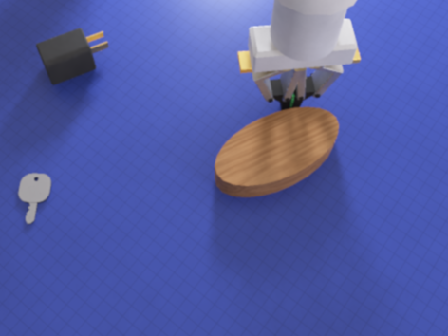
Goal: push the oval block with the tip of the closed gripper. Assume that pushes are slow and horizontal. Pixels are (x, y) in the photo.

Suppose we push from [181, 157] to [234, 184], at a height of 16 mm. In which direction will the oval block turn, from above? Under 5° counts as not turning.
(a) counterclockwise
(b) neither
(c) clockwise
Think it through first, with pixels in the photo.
In the photo, it goes mostly right.
The center of mass is at [276, 151].
The push's line passes below the center of mass.
Pushing right, below the center of mass, turns it counterclockwise.
Answer: a
